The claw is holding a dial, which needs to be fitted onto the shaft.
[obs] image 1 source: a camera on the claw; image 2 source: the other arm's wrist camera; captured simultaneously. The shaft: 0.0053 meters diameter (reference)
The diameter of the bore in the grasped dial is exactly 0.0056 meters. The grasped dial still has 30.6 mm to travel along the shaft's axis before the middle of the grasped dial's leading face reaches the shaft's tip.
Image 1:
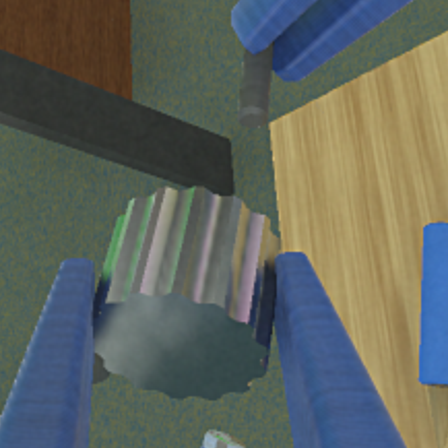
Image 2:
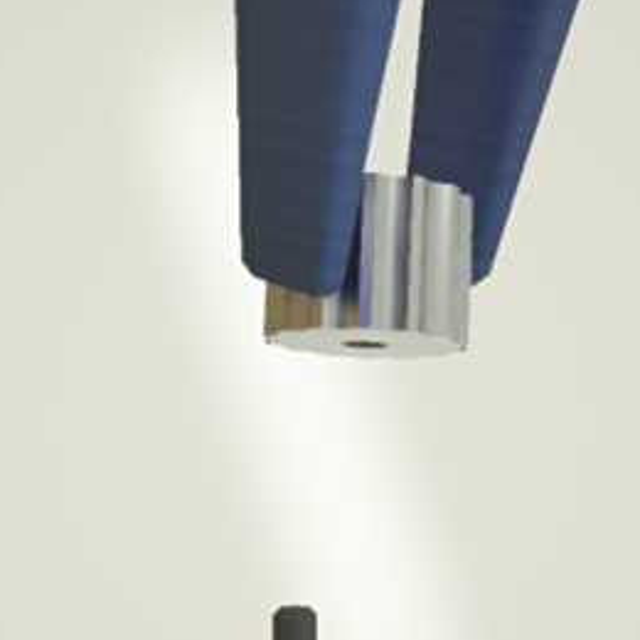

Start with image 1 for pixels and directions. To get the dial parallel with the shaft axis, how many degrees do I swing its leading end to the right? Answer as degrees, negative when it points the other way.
-4
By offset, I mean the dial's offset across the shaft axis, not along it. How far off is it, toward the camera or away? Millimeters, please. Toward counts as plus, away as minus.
+5.9 mm
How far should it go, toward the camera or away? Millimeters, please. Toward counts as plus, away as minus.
-5.9 mm
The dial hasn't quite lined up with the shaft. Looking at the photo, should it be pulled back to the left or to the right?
It should be pulled back to the right.
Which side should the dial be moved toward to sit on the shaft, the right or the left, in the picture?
right
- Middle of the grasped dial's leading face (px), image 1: [199, 243]
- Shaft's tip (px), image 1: [252, 121]
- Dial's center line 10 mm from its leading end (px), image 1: [186, 301]
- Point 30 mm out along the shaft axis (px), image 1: [237, 268]
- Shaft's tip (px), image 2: [294, 606]
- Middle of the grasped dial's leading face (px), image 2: [364, 344]
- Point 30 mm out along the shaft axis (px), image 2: [293, 350]
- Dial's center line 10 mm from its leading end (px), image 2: [368, 261]
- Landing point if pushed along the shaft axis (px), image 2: [366, 605]
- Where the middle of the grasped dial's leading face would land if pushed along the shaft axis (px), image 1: [219, 92]
